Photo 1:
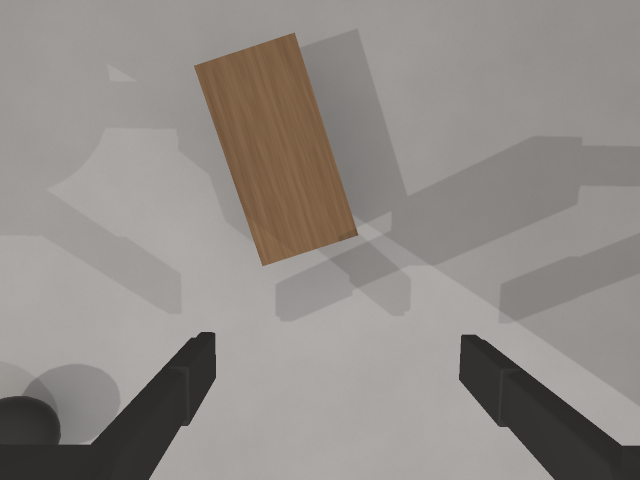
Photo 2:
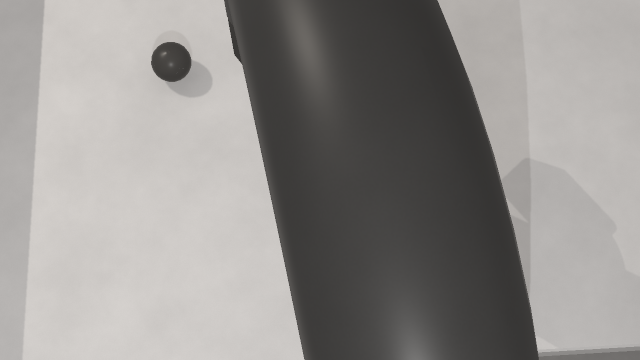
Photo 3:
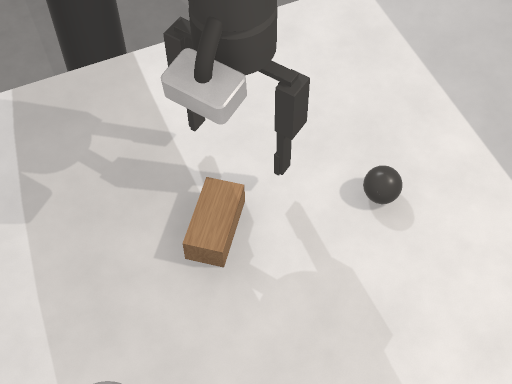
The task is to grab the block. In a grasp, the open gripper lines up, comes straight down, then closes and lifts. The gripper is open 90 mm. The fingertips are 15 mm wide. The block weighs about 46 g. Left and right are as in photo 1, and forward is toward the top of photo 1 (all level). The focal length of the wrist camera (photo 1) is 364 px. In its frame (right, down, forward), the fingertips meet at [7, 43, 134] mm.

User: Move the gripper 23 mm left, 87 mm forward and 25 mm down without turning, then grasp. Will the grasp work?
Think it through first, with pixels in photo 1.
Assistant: Open fingertips: [171, 127] and [388, 131]
Their height above the table: 5 mm
Way in: clear.
The fingers overlap it by 23 mm from their tips.
Width at the pads: 42 mm
Once gripped, the pads press on it about 10° from head-on.
Weight: about 46 g
Center of mass: [281, 157], 13 mm horizontally from the middle of where it's gripped
The pads can hold that.
Answer: Yes

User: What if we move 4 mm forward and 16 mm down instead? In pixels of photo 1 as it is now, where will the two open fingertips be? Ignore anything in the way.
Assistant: [226, 331] and [444, 332]
